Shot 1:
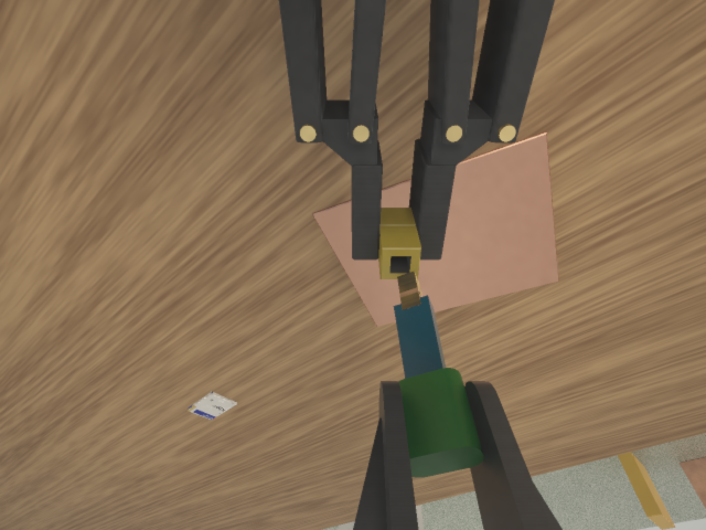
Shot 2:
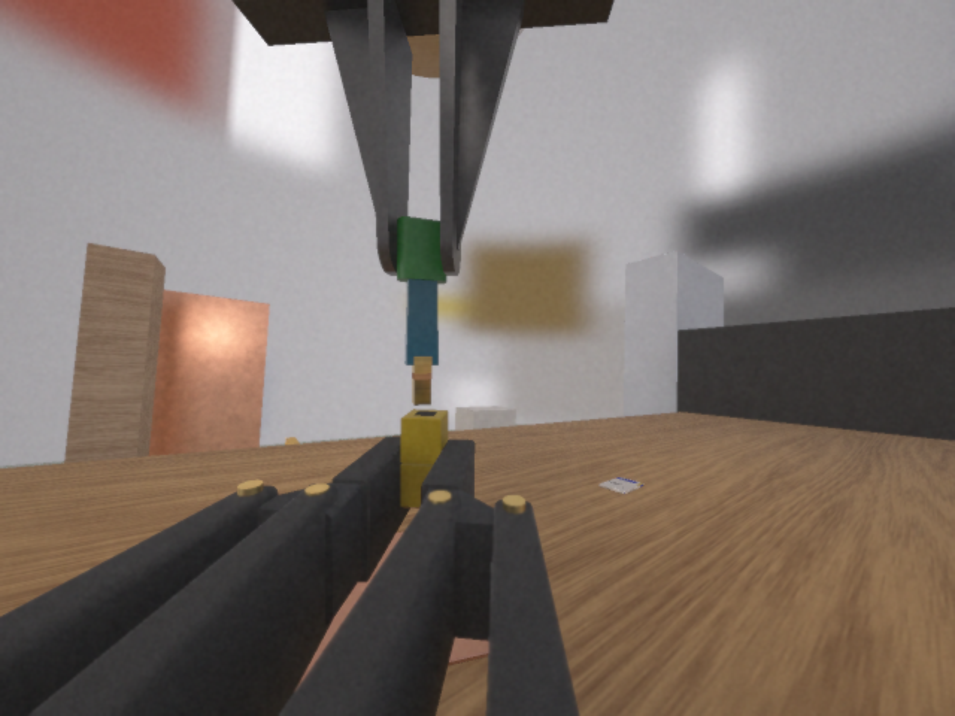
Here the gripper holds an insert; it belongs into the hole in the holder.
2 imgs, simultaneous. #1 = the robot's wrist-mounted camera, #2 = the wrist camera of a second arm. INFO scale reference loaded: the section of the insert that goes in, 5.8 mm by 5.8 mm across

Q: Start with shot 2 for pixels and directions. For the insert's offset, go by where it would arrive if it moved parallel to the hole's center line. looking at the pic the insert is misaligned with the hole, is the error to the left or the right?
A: to the left
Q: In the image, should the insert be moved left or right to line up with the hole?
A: Right
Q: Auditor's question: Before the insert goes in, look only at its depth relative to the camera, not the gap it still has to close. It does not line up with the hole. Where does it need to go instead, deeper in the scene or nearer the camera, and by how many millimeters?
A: Nearer the camera, 5.0 mm
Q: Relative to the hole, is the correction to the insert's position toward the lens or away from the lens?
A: Toward the lens
